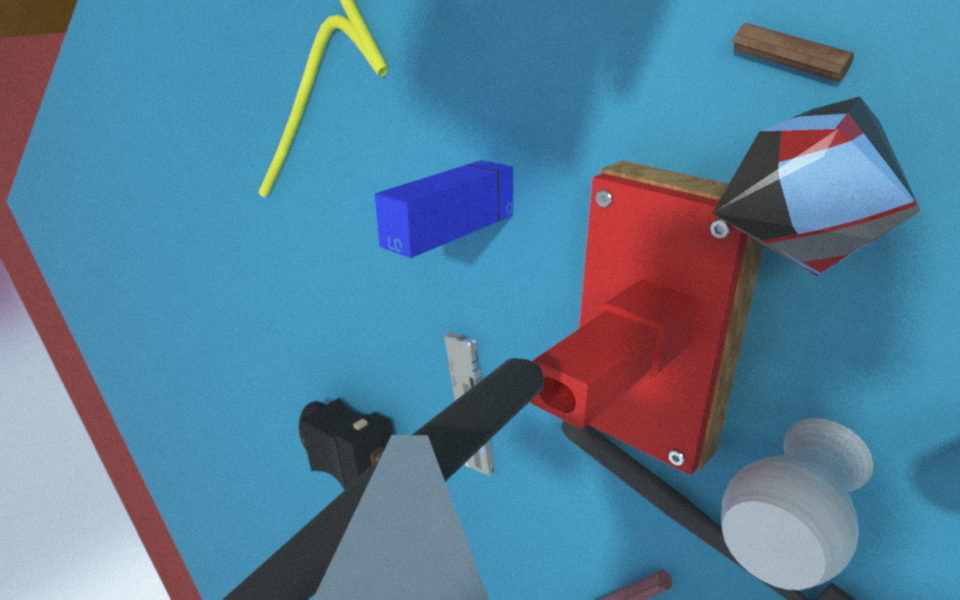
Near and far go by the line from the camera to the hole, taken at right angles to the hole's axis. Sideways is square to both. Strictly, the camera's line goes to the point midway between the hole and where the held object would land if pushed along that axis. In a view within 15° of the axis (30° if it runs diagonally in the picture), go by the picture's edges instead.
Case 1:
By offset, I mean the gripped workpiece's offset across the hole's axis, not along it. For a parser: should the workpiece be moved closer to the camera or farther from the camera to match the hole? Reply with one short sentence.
It should be moved farther from the camera.
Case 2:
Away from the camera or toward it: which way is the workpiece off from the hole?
toward
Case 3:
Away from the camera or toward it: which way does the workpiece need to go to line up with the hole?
away
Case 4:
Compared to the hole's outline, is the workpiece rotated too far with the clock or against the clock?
with
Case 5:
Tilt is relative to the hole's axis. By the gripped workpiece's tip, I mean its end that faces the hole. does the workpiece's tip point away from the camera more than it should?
yes
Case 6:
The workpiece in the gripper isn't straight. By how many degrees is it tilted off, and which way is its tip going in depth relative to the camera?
12.4°, tip away from the camera
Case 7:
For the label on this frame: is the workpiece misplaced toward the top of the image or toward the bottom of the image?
Top
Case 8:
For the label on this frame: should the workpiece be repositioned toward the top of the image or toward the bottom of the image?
Bottom
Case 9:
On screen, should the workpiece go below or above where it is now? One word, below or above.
below
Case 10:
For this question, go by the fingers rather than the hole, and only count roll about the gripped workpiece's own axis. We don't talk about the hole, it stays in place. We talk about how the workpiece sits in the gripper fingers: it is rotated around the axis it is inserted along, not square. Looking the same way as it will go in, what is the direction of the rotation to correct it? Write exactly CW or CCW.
CCW
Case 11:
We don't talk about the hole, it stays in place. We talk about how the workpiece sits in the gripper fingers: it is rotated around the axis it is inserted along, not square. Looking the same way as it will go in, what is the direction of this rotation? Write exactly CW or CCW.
CW
